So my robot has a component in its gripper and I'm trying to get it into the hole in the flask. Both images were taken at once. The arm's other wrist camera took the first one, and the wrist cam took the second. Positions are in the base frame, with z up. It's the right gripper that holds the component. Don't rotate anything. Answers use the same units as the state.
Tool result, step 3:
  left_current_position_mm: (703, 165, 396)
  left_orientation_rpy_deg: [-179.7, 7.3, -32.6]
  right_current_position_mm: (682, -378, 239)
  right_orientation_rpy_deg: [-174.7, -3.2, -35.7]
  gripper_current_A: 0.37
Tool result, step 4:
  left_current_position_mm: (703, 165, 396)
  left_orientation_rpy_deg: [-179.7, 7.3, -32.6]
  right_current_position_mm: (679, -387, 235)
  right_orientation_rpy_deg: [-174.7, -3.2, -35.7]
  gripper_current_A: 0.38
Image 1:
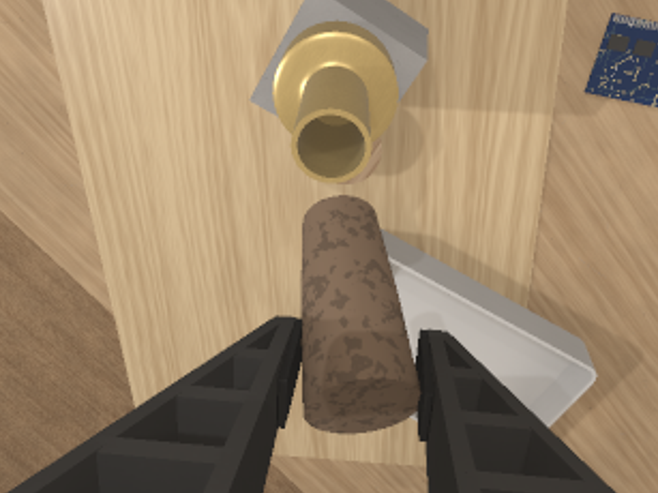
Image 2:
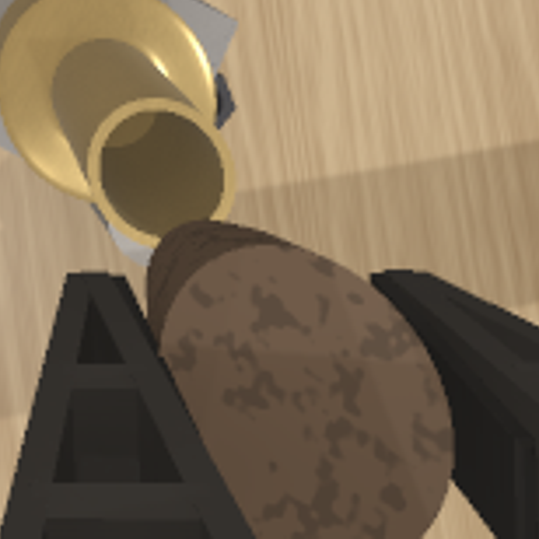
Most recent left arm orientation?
[-179.7, 7.3, -32.6]
